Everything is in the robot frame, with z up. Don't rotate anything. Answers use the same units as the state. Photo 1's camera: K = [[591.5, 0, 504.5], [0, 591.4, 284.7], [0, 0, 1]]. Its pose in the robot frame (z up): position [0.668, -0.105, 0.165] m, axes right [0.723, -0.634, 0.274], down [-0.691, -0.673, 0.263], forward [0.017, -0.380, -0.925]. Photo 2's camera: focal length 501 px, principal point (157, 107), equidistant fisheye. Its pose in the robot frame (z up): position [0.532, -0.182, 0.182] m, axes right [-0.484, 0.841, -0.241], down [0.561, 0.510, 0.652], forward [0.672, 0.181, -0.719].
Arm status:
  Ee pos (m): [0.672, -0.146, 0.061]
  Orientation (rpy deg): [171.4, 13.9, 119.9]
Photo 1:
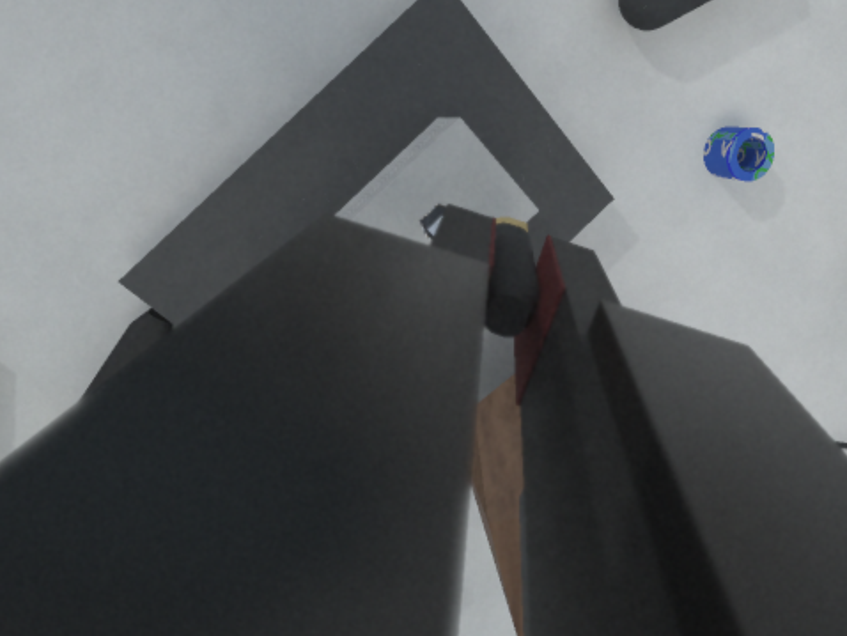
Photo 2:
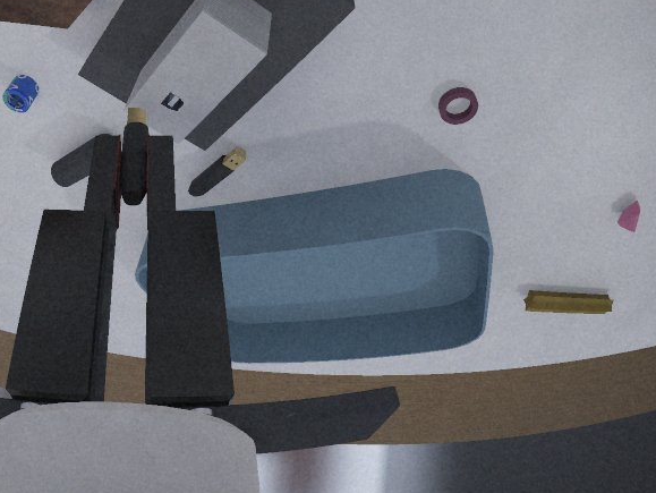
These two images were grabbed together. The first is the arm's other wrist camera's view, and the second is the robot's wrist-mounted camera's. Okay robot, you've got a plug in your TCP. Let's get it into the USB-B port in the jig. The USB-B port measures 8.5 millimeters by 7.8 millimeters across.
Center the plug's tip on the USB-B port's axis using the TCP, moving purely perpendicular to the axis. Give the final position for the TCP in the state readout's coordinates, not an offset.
[0.663, -0.136, 0.061]
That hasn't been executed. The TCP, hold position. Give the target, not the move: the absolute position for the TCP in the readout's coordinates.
[0.672, -0.146, 0.061]
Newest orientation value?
[171.4, 13.9, 119.9]
